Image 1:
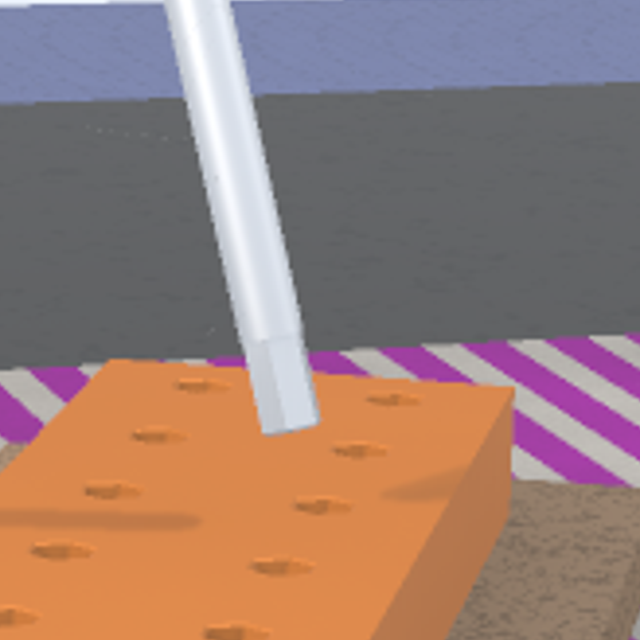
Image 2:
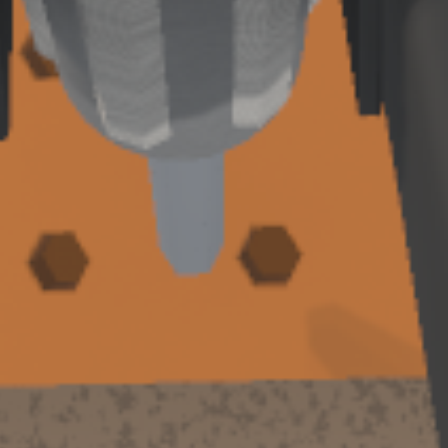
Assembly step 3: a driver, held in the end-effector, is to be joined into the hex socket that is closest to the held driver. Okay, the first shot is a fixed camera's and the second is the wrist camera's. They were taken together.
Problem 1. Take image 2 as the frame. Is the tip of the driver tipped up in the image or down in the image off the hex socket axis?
down
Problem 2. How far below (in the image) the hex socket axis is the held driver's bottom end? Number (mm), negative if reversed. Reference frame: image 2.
-2
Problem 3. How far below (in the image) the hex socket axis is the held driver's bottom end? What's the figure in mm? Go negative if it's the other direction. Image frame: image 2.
-2
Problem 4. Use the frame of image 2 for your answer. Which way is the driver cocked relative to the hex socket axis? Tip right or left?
left
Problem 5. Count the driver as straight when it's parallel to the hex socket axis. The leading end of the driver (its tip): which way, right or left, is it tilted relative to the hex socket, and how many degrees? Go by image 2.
Left, 7.0°
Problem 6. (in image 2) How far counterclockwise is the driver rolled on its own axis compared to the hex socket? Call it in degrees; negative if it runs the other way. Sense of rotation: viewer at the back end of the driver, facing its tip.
+2.2
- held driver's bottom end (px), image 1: (293, 430)
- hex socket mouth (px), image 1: (322, 505)
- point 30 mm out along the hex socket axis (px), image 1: (331, 227)
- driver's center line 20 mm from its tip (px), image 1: (250, 242)
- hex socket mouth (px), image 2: (269, 255)
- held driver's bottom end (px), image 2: (191, 246)
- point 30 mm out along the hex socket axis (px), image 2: (236, 291)
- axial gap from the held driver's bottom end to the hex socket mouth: 10 mm
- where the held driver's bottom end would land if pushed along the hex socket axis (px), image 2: (204, 236)
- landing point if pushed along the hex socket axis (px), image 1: (290, 521)
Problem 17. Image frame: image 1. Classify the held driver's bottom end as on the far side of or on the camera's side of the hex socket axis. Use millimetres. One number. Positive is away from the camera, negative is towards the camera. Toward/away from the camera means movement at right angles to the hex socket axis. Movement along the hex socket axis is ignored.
-7
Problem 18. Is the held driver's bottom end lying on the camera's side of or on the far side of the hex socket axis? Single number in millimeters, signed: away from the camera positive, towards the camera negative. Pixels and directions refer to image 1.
-7
